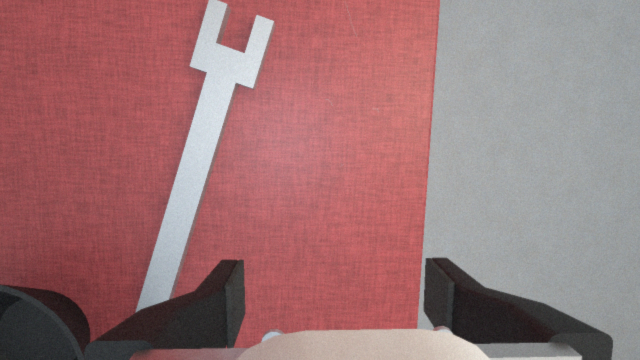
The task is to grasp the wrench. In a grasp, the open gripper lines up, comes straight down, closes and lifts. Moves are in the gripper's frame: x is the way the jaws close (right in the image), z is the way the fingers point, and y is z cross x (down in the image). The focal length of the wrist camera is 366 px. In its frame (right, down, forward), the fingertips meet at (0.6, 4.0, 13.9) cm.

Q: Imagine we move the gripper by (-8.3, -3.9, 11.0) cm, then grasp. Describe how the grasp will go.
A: It's held firmly, and lifts cleanly.

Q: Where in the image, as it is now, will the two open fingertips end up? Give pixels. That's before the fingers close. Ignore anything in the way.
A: (143, 159) and (248, 159)

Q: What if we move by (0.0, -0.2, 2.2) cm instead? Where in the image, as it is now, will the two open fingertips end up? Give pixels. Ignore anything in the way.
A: (253, 260) and (408, 258)

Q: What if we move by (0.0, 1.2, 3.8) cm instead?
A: (258, 276) and (398, 275)

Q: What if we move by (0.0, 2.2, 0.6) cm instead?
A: (248, 332) and (417, 329)

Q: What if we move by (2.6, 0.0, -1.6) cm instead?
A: (316, 305) and (515, 302)

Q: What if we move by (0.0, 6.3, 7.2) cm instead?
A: (268, 336) and (382, 334)

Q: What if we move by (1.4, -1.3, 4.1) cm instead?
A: (288, 223) and (427, 222)

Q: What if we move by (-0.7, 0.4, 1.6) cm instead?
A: (233, 280) and (394, 278)
